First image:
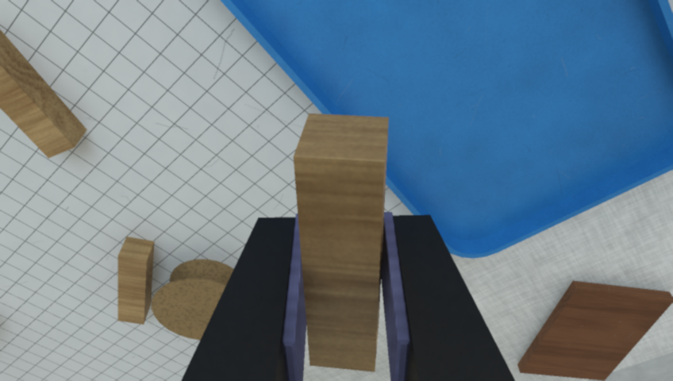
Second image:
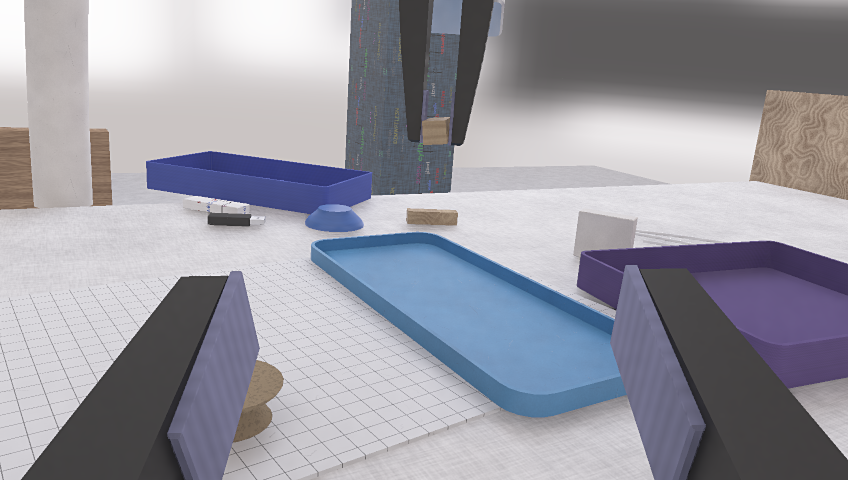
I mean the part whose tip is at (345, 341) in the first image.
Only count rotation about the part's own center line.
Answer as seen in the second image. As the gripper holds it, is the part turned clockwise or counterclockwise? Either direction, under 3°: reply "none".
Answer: counterclockwise
